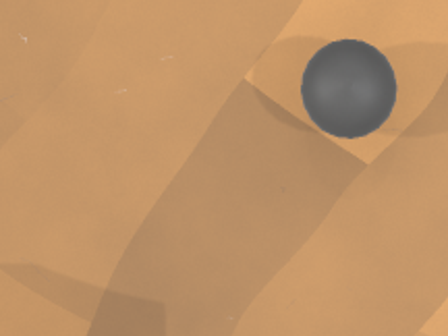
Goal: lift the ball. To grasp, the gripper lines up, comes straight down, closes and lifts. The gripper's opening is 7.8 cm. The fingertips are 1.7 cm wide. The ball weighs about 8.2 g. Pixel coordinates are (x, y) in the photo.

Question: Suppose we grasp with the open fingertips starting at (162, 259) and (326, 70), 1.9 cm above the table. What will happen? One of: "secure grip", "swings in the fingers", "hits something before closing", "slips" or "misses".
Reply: hits something before closing
